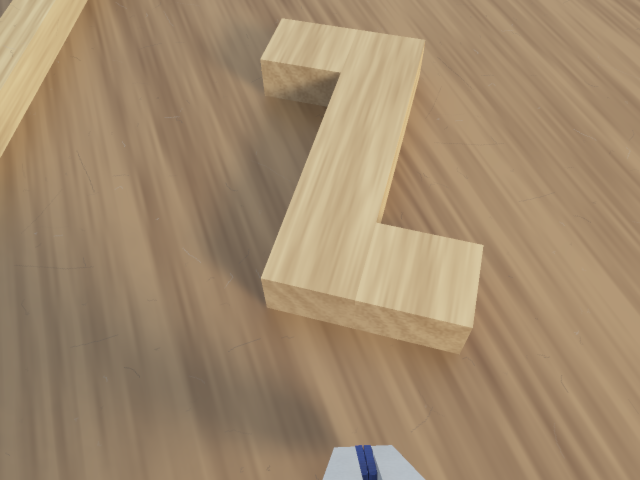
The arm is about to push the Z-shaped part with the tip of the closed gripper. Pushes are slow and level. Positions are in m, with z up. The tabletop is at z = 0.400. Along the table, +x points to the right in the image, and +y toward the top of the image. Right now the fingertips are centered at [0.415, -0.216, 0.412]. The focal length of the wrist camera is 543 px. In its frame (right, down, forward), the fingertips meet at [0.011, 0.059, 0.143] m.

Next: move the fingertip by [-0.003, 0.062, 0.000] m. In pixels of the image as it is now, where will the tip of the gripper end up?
[346, 262]

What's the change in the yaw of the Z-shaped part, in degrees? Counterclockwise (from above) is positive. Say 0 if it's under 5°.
0

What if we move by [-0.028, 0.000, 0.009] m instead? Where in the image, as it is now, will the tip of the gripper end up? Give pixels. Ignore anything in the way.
[251, 455]

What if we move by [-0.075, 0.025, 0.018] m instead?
[78, 349]

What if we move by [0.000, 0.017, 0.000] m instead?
[360, 398]
